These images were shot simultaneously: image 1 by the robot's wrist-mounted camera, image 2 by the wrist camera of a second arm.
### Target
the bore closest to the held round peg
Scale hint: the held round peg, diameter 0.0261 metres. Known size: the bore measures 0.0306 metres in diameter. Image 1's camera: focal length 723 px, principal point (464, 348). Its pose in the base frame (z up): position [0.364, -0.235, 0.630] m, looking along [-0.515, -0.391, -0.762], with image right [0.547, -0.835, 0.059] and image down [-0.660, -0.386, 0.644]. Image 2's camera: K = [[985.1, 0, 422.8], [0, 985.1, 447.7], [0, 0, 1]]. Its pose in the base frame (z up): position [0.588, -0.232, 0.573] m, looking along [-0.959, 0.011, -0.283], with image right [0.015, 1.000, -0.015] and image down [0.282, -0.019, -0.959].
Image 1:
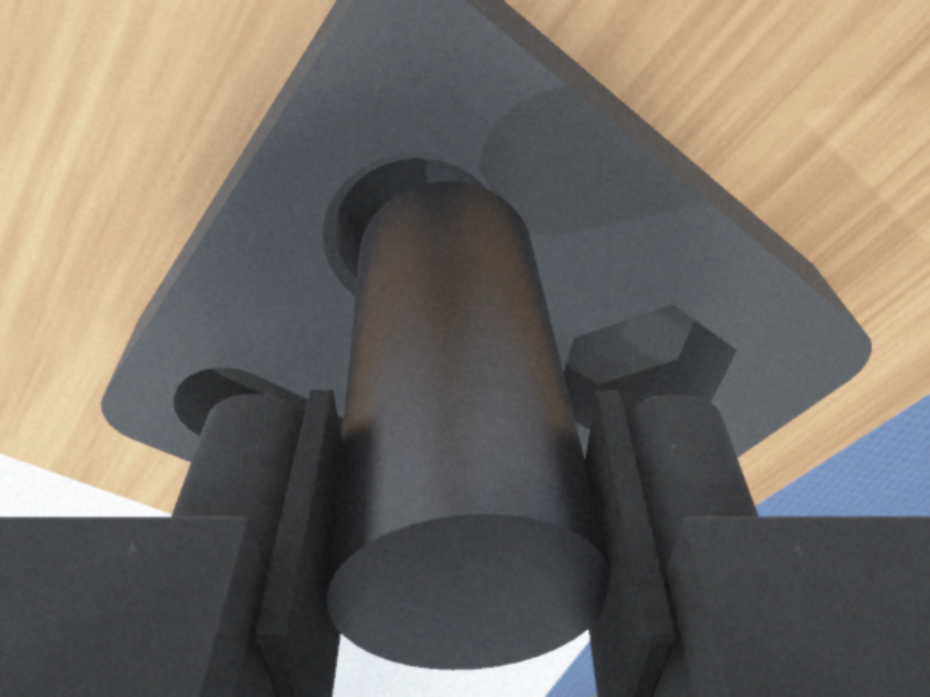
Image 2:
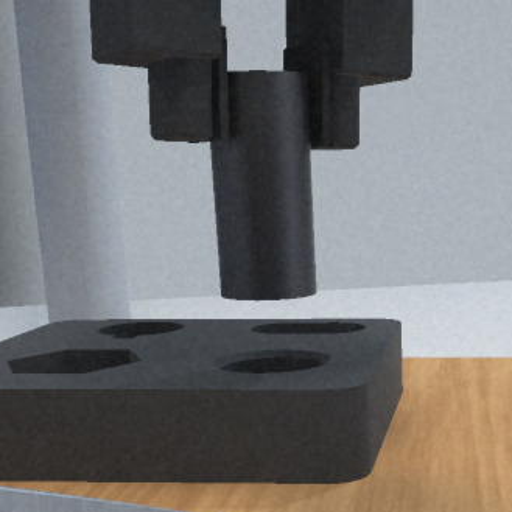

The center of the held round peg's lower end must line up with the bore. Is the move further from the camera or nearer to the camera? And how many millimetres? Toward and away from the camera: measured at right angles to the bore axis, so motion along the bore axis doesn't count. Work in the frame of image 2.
further, 10.4 mm
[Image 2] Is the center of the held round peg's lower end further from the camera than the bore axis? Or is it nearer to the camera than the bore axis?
nearer
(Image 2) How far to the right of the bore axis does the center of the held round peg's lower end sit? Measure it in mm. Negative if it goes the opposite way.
+0.2
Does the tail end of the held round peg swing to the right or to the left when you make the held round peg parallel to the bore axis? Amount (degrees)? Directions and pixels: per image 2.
0°
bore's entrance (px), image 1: (419, 241)
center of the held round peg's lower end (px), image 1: (446, 260)
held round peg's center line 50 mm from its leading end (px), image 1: (466, 539)
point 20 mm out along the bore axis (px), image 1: (421, 308)
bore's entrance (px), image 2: (272, 360)
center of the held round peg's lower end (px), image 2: (269, 294)
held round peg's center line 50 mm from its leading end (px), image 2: (257, 102)
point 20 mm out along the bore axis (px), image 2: (268, 291)
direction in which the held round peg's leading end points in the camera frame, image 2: [0.01, 0.96, 0.28]
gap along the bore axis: 20.7 mm
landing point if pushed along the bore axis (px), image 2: (273, 367)
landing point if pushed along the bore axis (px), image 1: (441, 194)
